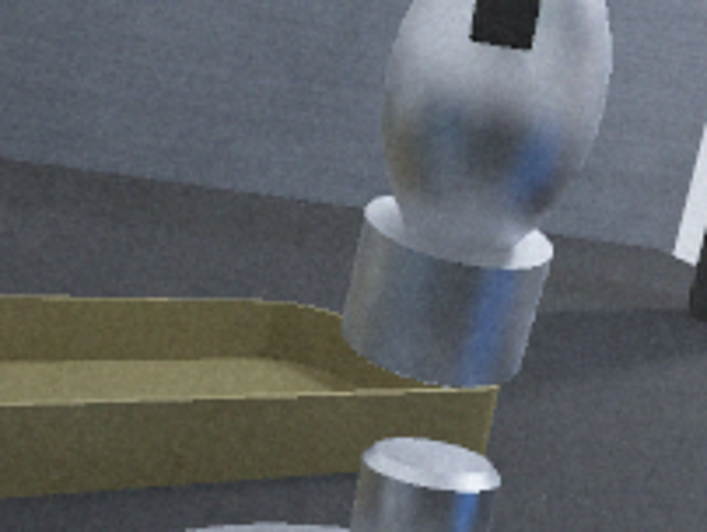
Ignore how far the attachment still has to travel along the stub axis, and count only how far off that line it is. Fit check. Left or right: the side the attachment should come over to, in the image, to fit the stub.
Right
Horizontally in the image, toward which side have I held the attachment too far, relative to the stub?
The left.
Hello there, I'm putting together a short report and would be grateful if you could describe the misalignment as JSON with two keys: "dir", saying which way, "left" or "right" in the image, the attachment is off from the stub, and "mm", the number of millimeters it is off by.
{"dir": "left", "mm": 4.0}
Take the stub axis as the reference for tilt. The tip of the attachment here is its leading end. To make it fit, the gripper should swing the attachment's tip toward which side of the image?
Right
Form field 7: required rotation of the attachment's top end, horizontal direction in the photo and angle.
Left, 3.3°
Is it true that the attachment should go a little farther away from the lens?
No
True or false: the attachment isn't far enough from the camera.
False
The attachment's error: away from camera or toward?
Away from the camera.
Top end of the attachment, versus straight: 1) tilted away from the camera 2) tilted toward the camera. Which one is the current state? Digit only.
2
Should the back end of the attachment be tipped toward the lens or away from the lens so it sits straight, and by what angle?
Away from the lens, 11.4°
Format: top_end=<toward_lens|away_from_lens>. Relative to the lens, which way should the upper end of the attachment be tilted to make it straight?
top_end=away_from_lens
